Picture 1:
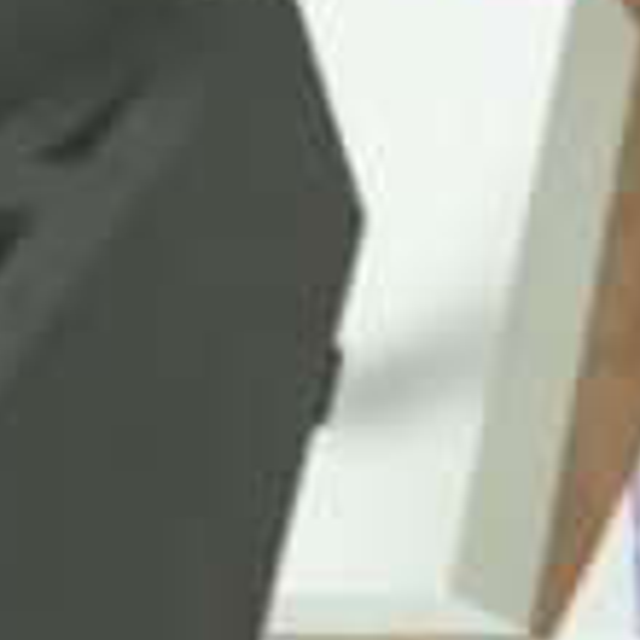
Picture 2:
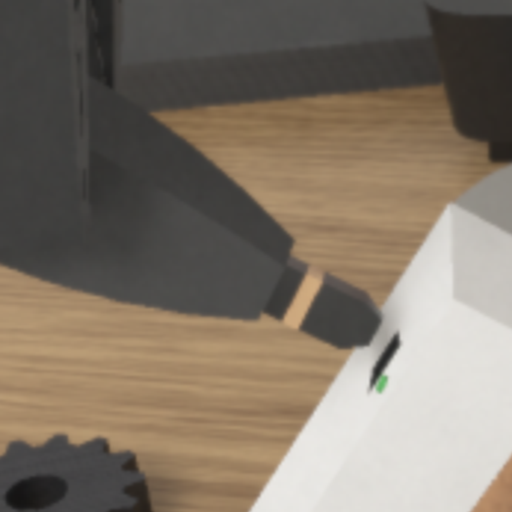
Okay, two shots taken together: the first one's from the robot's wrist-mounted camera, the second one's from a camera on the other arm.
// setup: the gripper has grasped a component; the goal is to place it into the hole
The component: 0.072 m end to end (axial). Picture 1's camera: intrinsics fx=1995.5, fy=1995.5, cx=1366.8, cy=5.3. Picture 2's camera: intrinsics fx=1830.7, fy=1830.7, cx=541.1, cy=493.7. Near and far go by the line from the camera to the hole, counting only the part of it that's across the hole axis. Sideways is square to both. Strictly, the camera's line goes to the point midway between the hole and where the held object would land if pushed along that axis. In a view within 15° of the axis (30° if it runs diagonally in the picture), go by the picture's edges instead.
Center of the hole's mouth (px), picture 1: (304, 386)
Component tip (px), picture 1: (306, 406)
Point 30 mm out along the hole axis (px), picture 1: (54, 234)
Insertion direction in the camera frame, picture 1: [0.00, 0.46, 0.89]
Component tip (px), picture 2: (377, 329)
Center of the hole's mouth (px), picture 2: (384, 359)
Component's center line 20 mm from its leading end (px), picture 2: (203, 245)
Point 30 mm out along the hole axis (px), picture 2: (125, 231)
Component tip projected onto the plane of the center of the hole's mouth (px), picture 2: (394, 337)
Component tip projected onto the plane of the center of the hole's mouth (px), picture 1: (321, 415)

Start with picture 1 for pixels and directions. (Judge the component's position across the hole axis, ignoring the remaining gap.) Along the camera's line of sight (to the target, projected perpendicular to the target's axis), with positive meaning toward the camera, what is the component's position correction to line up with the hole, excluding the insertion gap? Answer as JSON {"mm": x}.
{"mm": -2}

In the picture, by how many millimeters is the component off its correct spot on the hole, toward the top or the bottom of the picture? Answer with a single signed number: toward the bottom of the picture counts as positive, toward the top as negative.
+1 mm

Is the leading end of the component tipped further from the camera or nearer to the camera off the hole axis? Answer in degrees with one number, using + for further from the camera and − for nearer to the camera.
+3

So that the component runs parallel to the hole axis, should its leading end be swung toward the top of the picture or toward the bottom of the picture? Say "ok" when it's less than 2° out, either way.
Up

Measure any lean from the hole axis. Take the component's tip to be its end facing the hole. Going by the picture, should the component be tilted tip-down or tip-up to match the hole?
tip-up
